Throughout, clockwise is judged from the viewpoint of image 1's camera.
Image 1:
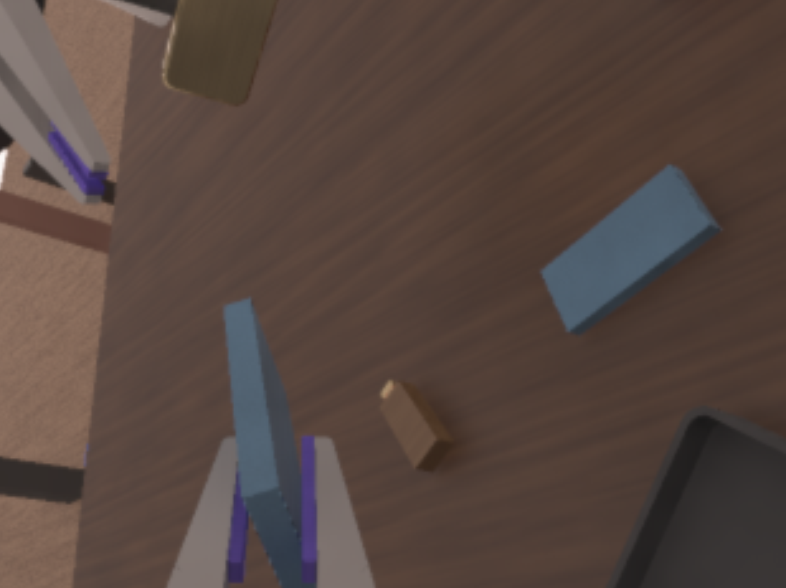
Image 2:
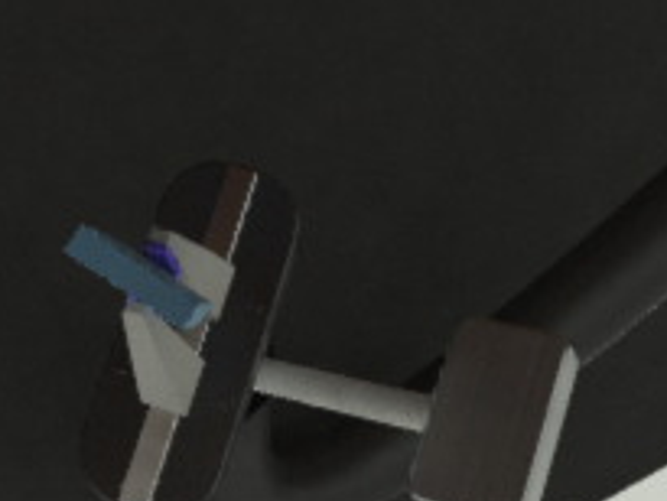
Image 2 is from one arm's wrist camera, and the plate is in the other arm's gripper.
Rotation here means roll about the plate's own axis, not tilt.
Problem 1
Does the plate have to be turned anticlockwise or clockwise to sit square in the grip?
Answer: Clockwise

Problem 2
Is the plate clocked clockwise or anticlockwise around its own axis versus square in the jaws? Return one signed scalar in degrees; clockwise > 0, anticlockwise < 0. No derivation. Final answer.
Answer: -16
